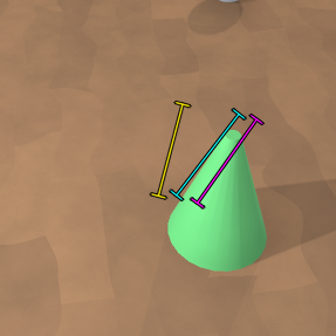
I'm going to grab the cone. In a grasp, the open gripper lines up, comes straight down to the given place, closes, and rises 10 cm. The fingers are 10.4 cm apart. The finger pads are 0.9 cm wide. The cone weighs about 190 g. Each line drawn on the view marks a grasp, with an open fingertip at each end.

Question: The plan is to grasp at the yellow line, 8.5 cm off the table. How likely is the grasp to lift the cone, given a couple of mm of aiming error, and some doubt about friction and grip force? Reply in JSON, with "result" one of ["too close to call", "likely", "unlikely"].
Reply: {"result": "unlikely"}
